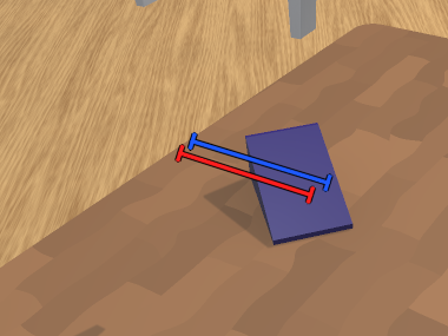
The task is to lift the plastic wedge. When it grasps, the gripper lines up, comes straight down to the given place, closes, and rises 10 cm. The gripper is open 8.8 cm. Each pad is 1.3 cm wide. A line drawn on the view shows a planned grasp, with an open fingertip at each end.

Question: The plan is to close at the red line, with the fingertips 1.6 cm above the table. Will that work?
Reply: No.
